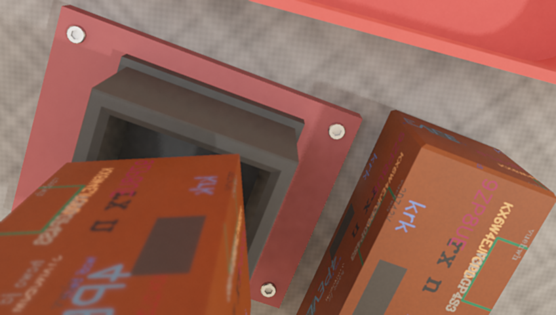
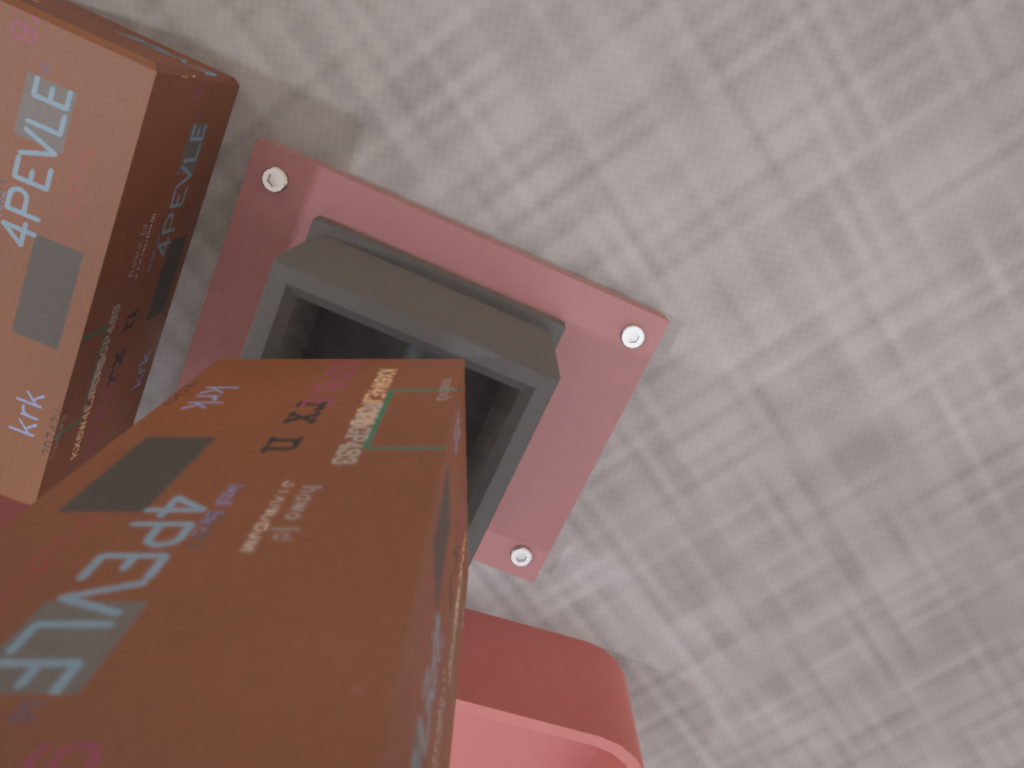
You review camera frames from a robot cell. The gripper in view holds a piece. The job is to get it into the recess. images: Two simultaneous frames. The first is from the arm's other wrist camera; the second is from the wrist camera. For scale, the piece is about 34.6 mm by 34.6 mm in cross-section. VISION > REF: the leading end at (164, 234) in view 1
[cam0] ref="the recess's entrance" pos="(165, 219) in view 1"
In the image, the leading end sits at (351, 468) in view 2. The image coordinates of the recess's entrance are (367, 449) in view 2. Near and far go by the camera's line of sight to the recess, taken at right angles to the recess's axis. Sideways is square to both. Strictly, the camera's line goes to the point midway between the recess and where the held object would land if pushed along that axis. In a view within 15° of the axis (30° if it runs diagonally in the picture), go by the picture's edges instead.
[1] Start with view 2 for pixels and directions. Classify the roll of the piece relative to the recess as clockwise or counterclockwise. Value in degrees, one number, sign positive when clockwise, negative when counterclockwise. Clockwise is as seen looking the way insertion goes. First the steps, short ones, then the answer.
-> Across its leading end, its midline runs from (241, 468) to (460, 468)
Matched to the recess, that would run from (246, 427) to (452, 507)
So it's rolled about 24° counterclockwise
Answer: -24
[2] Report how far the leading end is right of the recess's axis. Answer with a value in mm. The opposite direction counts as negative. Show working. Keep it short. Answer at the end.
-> Leading end at (351, 468), recess at (367, 449)
Gap along the axis ≈ 7.2 mm
Pushed straight in, it lands at (360, 449)
Its miss has a component of 6.7 px left
Scale that way ≈ 6.37 px/mm
Offset = 6.7 / 6.37 = 1.1 mm
Answer: -1.1
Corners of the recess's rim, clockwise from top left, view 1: (107, 116), (271, 175), (216, 310), (65, 262)
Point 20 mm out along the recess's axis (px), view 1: (144, 265)
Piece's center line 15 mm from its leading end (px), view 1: (148, 271)
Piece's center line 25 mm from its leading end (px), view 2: (308, 557)
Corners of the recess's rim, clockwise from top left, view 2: (294, 299), (520, 393), (431, 582), (221, 502)
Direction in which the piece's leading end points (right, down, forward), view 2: [0.00, -0.32, 0.95]
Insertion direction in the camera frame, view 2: [0.00, -0.32, 0.95]
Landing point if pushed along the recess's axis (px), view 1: (170, 219)
